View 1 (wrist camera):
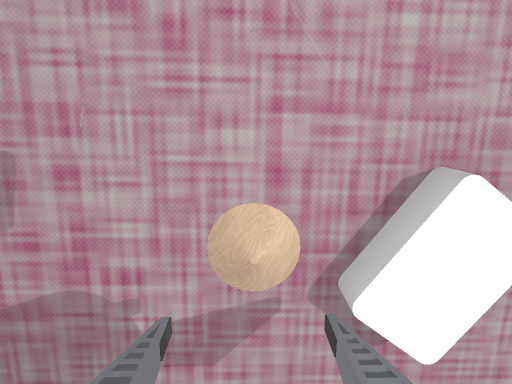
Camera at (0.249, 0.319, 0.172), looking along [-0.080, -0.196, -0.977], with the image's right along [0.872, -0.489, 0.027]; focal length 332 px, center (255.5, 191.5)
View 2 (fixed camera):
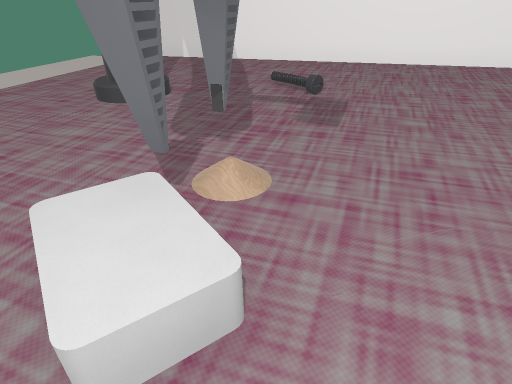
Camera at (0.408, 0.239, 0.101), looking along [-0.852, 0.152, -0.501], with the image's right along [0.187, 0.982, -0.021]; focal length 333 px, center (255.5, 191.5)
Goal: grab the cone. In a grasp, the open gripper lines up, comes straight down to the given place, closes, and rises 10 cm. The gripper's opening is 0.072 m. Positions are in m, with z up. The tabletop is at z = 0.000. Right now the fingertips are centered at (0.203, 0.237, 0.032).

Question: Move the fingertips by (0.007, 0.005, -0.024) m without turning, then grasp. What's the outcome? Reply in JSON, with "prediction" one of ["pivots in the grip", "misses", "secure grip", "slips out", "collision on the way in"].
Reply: {"prediction": "slips out"}
